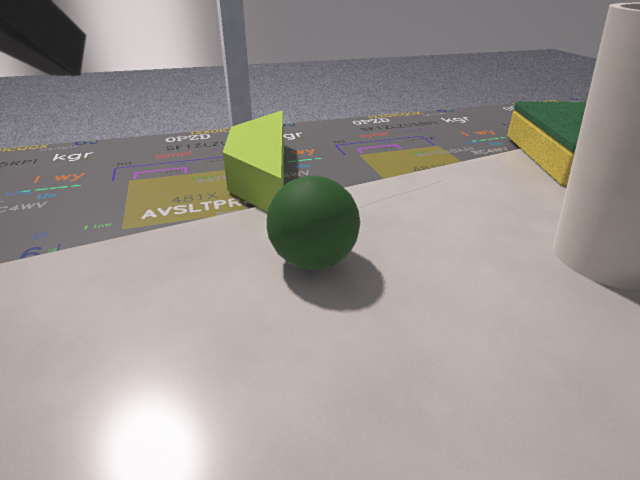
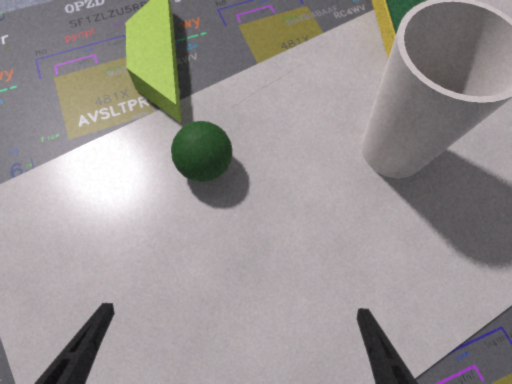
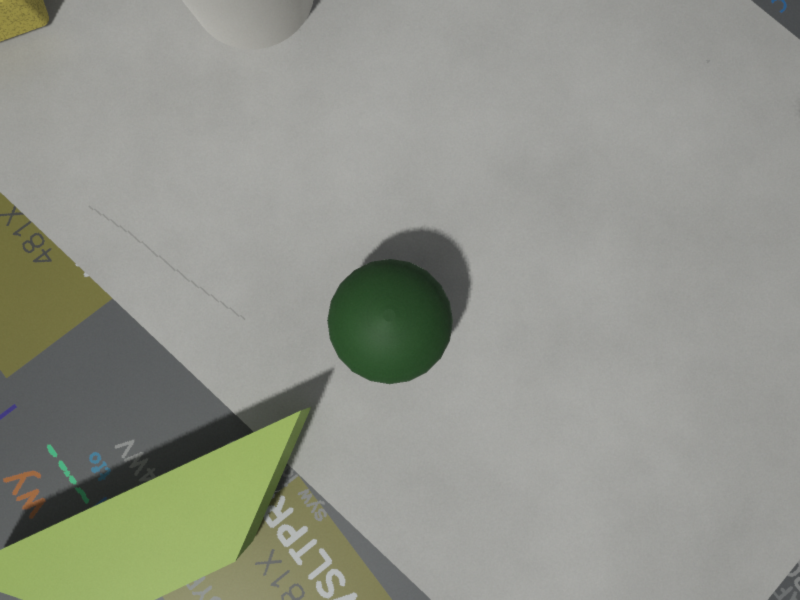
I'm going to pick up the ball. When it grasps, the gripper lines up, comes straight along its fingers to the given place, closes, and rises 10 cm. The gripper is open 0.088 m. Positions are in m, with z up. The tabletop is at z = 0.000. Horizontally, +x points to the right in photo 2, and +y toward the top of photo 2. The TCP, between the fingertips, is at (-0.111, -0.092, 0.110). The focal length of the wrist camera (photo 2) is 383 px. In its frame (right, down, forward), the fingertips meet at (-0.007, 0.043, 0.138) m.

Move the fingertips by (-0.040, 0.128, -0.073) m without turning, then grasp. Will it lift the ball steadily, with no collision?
No.

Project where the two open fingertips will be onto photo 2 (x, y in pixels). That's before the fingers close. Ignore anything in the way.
(117, 120) and (249, 123)

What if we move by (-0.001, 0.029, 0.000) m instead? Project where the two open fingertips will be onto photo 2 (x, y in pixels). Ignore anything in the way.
(122, 231) and (347, 236)

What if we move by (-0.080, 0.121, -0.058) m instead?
(42, 116) and (184, 119)

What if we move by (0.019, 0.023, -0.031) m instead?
(184, 263) and (375, 267)

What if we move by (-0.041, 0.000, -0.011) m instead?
(16, 311) and (244, 316)
